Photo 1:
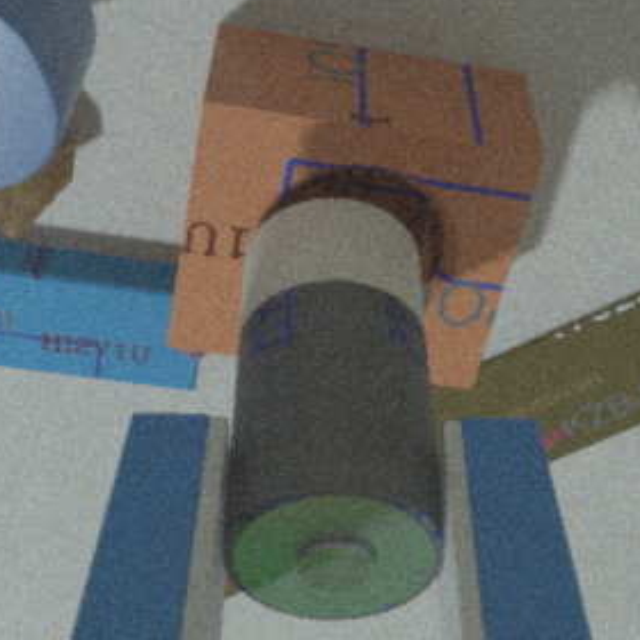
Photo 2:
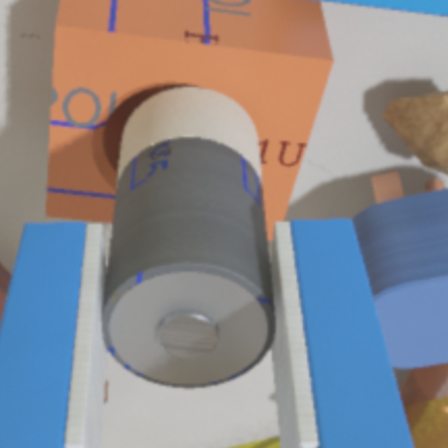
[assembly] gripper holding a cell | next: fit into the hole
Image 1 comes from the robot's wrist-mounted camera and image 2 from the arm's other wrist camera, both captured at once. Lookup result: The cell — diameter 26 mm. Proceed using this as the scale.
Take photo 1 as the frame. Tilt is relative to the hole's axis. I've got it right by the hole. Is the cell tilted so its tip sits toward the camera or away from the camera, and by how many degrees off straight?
Tip toward the camera, 6°
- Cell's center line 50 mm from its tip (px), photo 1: [334, 559]
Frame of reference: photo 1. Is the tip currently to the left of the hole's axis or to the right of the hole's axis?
Left
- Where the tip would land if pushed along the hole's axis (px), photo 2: [189, 142]
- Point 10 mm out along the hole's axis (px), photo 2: [171, 183]
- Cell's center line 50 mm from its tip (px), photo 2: [188, 331]
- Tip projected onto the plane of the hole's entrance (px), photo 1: [332, 258]
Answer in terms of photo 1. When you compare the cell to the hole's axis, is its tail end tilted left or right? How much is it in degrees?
Right, 1 degree
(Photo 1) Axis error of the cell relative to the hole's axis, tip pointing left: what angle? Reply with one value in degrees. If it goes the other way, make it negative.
1
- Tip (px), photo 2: [190, 146]
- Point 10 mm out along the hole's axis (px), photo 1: [357, 292]
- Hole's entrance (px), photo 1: [356, 250]
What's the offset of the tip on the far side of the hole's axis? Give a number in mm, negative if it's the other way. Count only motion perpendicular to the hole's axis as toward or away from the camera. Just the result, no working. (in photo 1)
1.5
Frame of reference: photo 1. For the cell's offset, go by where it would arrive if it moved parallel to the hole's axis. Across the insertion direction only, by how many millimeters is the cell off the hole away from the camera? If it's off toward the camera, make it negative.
+1.5 mm
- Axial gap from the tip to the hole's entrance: 1.3 mm
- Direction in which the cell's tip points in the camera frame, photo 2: [0.01, -0.64, 0.77]
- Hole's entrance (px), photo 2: [171, 149]
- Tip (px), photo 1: [332, 263]
